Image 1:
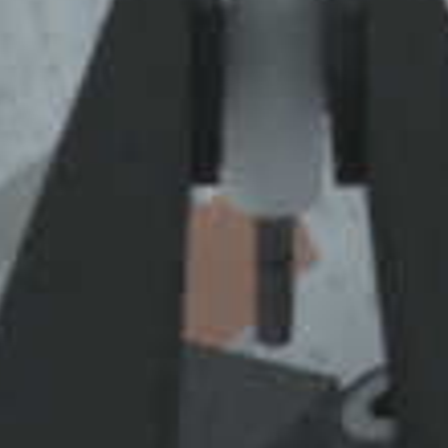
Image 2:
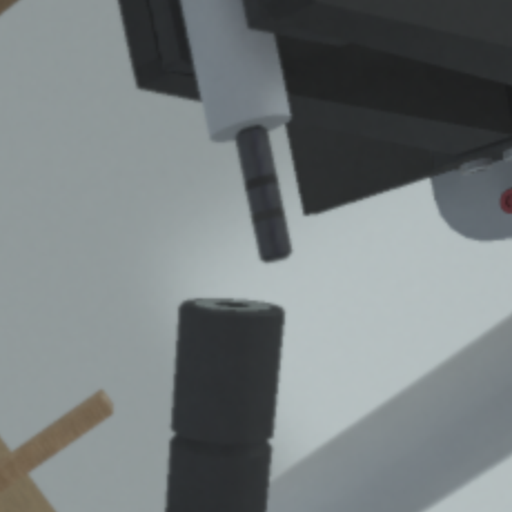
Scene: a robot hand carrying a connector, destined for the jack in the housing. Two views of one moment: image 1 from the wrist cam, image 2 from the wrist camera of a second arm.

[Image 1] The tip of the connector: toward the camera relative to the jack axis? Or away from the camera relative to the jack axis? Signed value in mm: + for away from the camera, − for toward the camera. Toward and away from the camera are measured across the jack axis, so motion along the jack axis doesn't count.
6
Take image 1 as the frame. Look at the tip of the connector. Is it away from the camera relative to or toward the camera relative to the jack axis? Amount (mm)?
6 mm away
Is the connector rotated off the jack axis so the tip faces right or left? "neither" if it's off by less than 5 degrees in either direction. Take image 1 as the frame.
left
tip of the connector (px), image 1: (274, 340)
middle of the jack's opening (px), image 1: (391, 403)
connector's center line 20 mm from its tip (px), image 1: (274, 126)
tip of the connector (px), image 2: (277, 260)
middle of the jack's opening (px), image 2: (232, 305)
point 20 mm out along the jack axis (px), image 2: (246, 122)
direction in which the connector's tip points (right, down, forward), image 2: [0.22, 0.97, 0.06]
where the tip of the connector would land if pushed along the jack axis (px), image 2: (271, 317)
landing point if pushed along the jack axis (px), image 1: (297, 399)
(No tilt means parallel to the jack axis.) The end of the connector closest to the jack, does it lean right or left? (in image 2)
It leans right.
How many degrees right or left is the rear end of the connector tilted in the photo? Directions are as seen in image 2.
17° left.
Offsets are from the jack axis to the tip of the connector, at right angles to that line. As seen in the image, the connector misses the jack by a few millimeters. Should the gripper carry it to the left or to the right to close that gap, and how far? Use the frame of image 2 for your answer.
To the left, 4 mm
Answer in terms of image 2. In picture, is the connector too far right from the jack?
Yes
